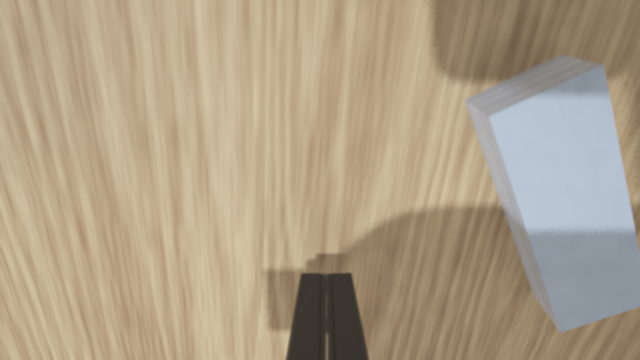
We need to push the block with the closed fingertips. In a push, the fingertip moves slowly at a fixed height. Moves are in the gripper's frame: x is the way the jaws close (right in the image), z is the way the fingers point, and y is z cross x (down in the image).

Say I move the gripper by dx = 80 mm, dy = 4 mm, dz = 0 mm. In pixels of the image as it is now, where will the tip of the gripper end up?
(636, 298)

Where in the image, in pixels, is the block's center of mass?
(560, 205)

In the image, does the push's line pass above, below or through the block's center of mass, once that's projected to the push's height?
Below it

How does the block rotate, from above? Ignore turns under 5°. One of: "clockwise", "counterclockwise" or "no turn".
counterclockwise
